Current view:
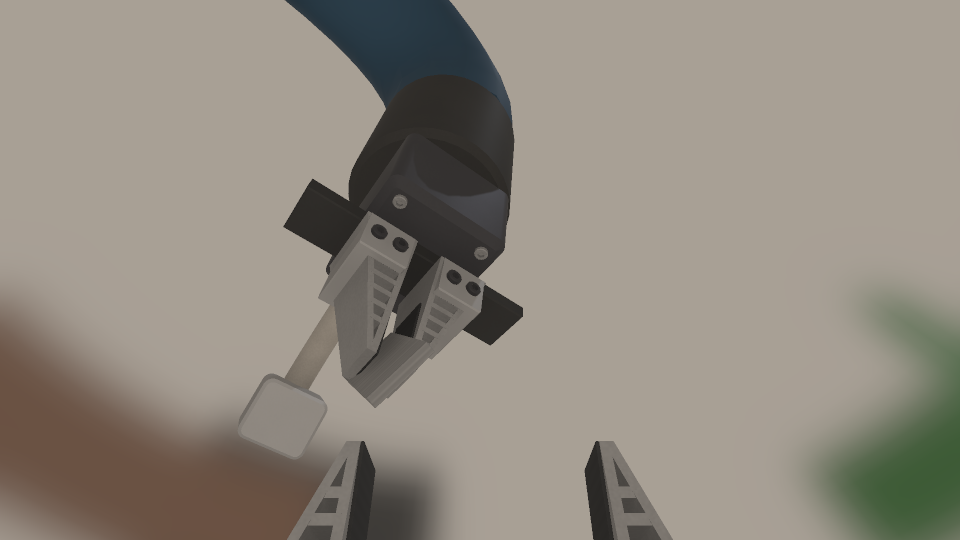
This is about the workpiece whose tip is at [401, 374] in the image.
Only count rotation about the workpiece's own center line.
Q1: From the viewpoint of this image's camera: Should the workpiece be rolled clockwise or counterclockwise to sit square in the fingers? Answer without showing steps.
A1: counterclockwise
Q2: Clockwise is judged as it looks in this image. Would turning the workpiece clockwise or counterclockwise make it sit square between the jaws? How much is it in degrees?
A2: counterclockwise, 20.0°
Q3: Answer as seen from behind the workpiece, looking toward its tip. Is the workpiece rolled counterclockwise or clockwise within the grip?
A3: counterclockwise
